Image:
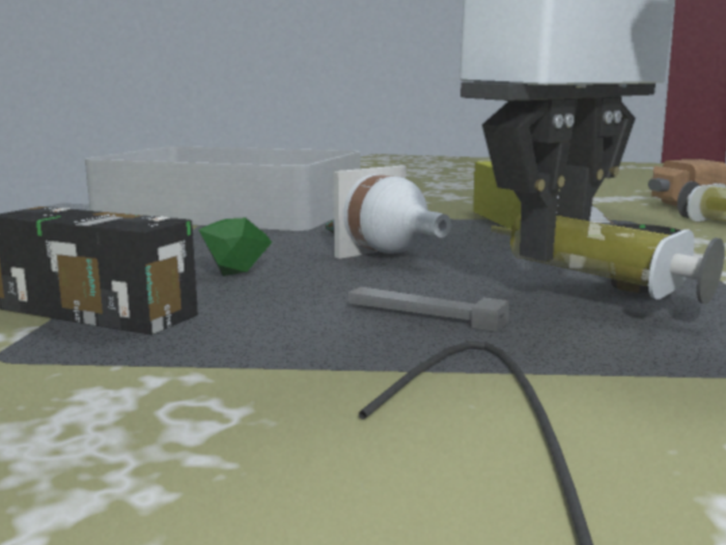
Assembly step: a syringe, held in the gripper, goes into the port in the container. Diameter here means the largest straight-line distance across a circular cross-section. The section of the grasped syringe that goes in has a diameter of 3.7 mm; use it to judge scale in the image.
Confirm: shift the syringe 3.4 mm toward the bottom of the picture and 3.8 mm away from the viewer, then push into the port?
No. Swing the syringe's back end 12.0° toward the viewer, pivoting on its tip. Then make that move, and push it straight in.
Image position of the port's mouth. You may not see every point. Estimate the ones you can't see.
x=442, y=225
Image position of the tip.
x=492, y=228
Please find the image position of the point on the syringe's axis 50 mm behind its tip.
x=591, y=248
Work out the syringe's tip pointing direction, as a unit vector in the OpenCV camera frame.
[-0.76, -0.21, 0.61]
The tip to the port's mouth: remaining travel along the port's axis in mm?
37.1 mm
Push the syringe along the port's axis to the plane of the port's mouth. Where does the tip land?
x=438, y=218
